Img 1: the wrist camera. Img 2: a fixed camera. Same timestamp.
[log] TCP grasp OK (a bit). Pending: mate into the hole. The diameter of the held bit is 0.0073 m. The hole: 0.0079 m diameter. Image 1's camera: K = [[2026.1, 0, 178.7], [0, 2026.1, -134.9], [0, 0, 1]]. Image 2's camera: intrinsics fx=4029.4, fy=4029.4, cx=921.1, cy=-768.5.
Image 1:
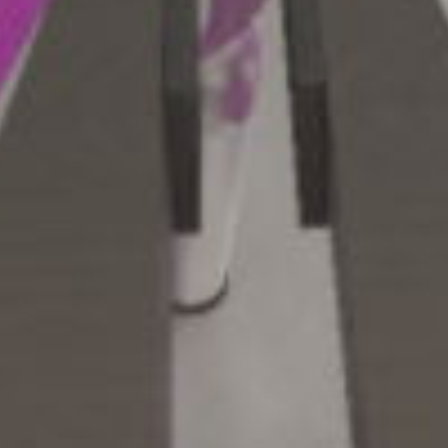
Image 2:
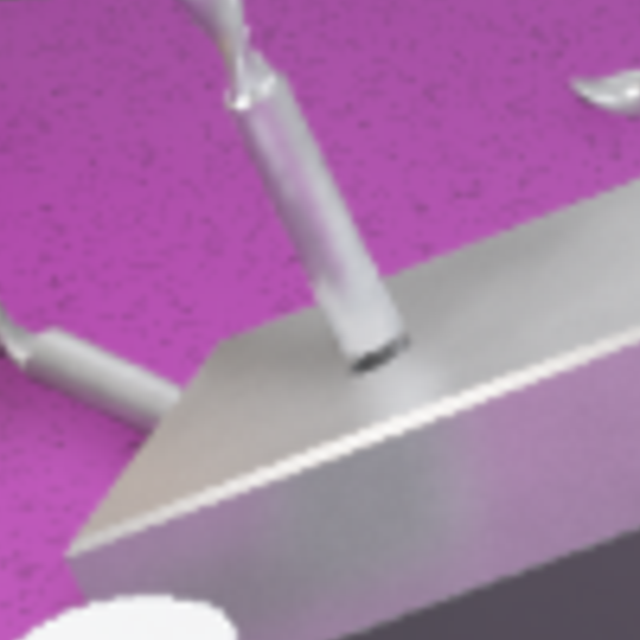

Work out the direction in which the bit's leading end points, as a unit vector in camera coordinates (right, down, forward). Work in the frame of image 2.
[0.38, 0.90, 0.20]

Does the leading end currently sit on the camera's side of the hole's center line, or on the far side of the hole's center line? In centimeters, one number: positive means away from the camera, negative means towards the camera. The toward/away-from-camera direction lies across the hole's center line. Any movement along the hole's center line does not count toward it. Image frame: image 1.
0.00

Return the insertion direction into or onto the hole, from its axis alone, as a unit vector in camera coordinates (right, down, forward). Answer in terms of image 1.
[0.05, 0.61, 0.79]

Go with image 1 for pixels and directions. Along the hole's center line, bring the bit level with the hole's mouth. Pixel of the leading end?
(189, 281)

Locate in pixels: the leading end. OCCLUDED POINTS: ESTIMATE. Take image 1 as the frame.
(189, 274)

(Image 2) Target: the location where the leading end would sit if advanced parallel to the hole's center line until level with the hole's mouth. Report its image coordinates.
(380, 354)

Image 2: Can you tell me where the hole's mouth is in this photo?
(380, 355)

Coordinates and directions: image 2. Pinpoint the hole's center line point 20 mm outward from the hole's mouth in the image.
(306, 201)

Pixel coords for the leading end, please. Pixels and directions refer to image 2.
(374, 342)

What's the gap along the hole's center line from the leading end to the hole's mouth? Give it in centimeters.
0.16 cm

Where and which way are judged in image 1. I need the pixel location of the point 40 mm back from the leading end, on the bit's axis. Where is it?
(219, 61)

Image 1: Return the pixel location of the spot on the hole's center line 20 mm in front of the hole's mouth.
(181, 186)

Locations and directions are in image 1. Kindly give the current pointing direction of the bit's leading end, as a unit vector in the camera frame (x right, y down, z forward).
[-0.06, 0.62, 0.78]

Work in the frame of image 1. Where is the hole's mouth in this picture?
(191, 281)

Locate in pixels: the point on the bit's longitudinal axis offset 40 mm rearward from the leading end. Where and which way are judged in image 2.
(231, 42)

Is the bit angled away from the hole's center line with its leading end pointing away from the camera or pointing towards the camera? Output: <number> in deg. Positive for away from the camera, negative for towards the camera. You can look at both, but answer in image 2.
7

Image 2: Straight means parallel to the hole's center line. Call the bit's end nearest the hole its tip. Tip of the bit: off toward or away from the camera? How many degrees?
Away, 7°
